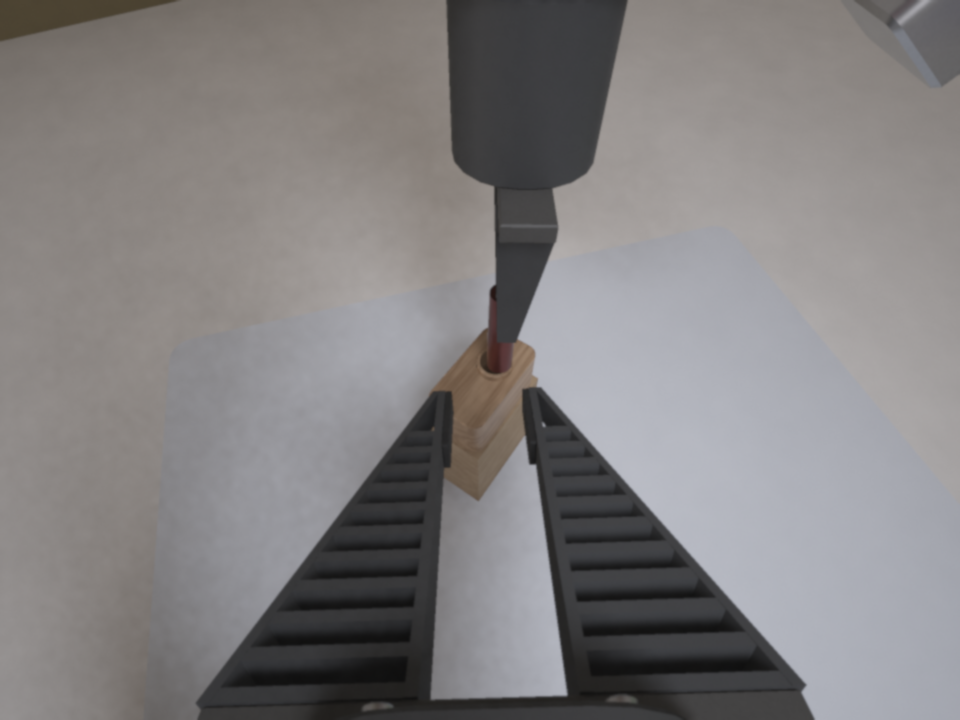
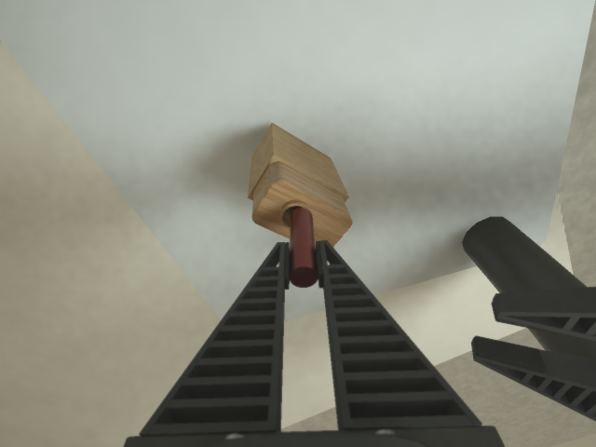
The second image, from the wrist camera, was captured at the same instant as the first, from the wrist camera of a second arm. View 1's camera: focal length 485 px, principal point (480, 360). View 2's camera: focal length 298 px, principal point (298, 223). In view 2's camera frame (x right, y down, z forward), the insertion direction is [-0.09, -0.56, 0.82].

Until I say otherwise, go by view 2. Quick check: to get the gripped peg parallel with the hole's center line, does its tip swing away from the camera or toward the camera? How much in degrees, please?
1.1 degrees toward
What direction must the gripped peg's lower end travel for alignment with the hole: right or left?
left
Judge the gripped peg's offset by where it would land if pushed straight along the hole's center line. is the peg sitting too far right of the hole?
yes
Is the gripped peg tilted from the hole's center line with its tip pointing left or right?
right
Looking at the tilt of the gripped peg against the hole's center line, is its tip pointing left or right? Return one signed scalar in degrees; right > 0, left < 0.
+4.3
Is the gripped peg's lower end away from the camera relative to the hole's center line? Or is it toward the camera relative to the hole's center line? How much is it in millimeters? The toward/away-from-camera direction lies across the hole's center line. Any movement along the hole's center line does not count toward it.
2 mm toward
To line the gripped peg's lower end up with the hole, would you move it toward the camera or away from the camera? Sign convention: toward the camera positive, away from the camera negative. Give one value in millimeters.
-2
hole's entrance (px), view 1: (495, 361)
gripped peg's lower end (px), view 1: (499, 362)
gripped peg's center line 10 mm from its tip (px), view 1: (500, 351)
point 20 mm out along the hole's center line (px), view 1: (496, 339)
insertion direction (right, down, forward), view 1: [0.00, 0.55, 0.84]
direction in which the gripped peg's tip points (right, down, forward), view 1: [-0.01, 0.61, 0.79]
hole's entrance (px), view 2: (295, 217)
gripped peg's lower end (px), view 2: (301, 217)
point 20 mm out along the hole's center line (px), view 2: (298, 236)
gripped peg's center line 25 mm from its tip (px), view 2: (302, 242)
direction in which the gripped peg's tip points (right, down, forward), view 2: [-0.01, -0.56, 0.83]
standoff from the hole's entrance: 3 mm
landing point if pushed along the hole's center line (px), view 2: (300, 214)
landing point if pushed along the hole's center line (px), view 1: (499, 366)
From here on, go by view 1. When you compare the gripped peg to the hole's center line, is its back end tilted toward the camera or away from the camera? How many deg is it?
4.4 degrees away
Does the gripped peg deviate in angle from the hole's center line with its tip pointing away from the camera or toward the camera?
toward
